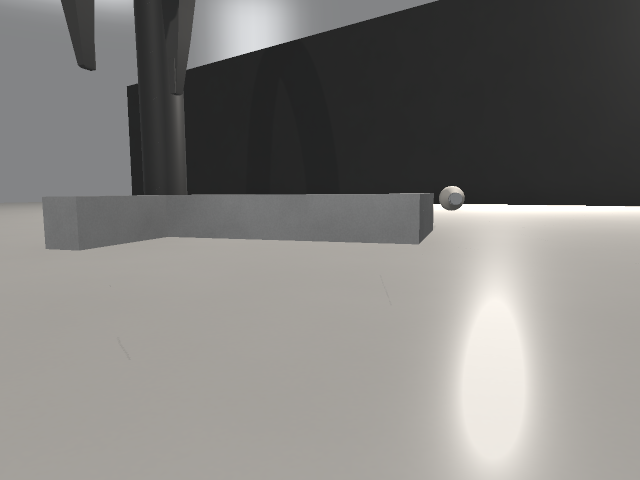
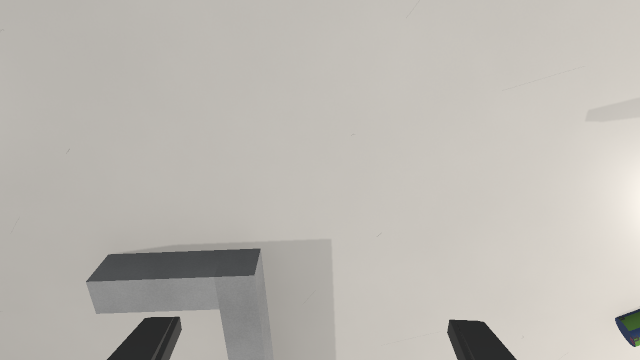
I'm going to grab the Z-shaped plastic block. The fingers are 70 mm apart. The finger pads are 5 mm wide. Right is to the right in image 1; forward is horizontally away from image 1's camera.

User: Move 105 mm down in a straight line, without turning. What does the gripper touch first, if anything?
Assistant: The table
